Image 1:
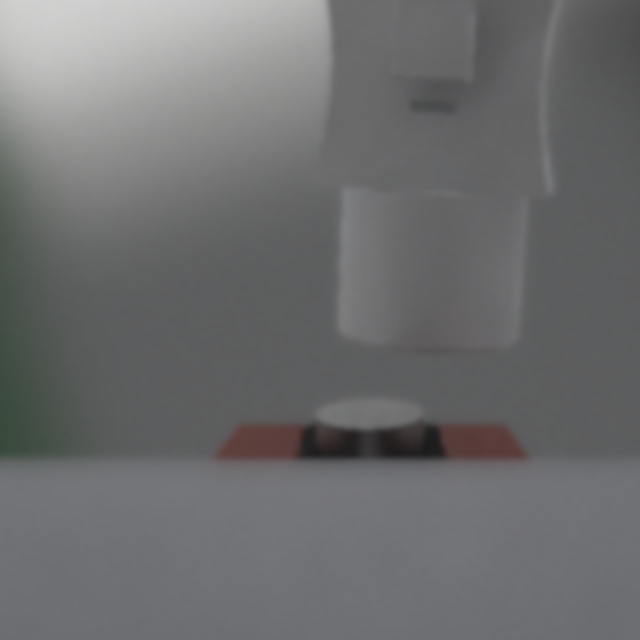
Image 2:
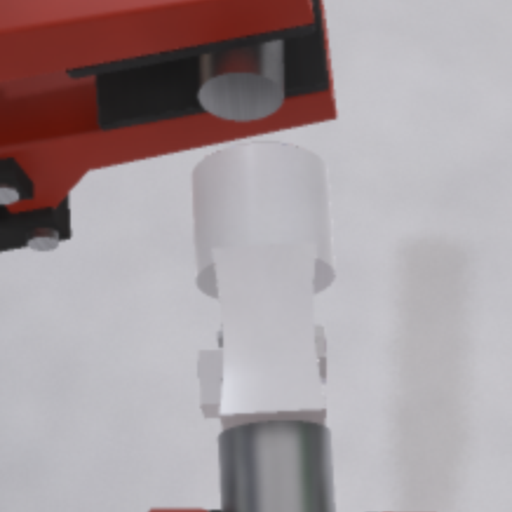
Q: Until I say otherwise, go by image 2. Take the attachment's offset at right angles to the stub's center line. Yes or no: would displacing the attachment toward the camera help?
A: Yes
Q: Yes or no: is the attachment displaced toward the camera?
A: No
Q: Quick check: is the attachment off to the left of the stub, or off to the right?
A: It's off to the right.
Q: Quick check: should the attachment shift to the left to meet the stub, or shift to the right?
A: It should shift to the left.
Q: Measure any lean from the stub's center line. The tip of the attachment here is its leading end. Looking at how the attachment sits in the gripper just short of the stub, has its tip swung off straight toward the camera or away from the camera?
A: Its tip has swung 3° toward the camera.
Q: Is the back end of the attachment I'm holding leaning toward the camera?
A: No.
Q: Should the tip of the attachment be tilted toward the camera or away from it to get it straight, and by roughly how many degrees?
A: Away from the camera, 3°
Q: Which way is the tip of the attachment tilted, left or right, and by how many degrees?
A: Left, 3 degrees
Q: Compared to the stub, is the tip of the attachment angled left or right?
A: Left.
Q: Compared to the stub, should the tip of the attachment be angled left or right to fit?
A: Right.
